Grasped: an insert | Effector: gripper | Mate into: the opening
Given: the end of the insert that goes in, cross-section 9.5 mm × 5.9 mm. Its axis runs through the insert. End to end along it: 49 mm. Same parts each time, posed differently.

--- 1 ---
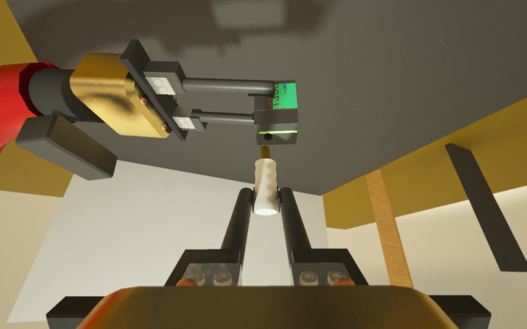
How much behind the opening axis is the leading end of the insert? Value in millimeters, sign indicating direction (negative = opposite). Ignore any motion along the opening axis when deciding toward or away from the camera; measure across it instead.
0.7
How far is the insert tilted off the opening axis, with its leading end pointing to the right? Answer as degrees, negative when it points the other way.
-1
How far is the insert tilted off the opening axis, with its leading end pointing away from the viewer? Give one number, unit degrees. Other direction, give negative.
1
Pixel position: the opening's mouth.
[268, 136]

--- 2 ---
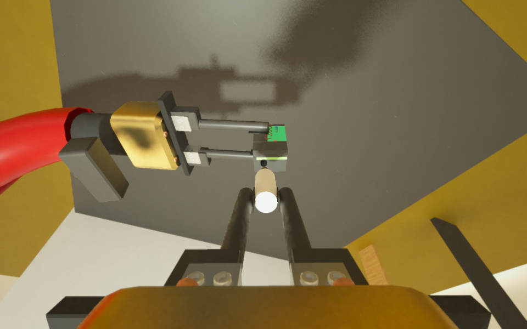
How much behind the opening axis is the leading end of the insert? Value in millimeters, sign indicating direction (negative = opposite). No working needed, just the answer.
-13.1
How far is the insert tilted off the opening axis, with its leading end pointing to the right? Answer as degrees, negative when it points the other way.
0
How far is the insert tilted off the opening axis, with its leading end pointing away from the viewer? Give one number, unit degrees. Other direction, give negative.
22
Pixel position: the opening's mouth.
[263, 163]

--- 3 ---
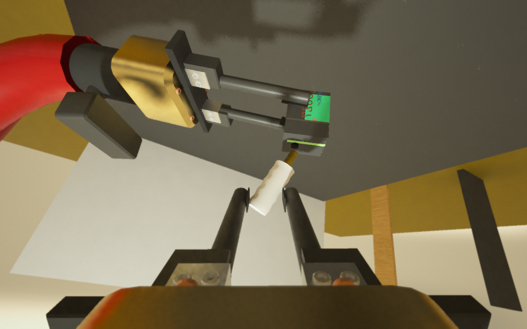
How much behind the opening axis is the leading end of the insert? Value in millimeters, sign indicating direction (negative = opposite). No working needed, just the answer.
-7.7
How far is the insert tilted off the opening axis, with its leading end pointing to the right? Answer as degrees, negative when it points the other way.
25
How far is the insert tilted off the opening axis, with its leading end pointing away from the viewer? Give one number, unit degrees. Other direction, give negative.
-4
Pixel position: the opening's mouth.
[294, 145]

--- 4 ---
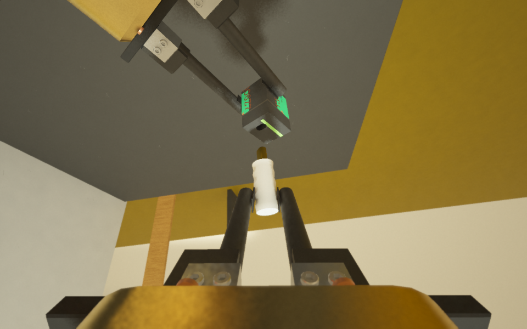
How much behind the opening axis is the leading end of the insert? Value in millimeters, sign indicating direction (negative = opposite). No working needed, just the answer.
-2.3
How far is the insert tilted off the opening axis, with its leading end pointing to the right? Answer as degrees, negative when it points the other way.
-1
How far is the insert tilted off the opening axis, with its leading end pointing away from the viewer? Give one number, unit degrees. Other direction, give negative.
-1
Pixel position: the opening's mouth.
[261, 127]

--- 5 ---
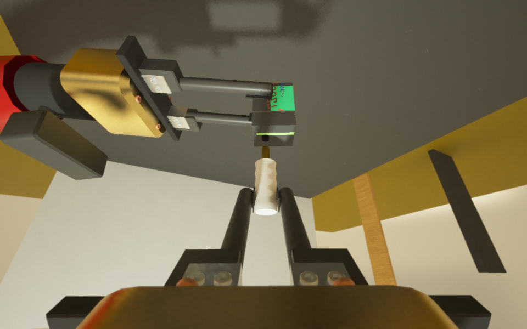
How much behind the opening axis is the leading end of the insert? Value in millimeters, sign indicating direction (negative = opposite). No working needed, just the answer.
0.0
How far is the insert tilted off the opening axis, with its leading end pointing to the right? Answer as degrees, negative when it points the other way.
0
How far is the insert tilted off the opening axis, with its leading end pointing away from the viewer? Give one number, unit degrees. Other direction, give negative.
0
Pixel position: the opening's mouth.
[265, 138]
